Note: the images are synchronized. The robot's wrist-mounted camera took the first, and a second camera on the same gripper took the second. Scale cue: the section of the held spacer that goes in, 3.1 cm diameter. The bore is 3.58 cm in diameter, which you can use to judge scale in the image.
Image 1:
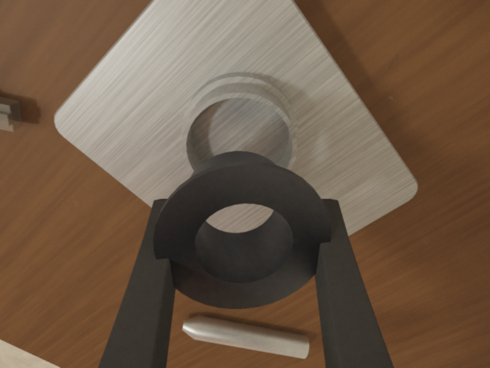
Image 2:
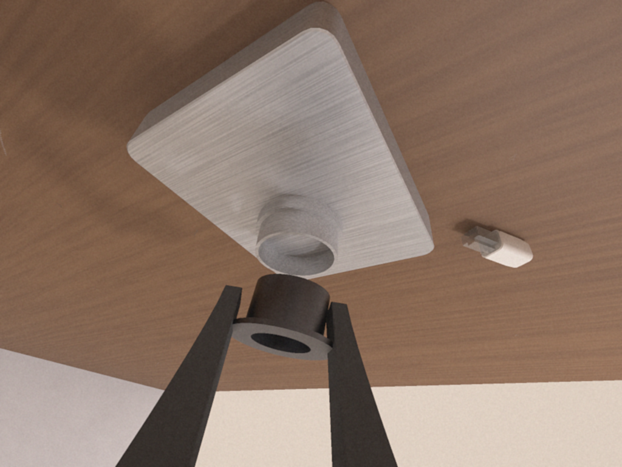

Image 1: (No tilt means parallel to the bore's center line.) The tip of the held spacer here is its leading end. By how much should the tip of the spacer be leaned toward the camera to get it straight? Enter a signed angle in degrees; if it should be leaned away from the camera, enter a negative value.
4°
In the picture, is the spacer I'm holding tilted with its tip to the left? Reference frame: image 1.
Yes
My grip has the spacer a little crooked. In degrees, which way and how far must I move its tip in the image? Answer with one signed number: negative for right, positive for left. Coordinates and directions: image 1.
-5°
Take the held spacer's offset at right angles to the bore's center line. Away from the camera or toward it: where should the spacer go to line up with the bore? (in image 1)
Toward it
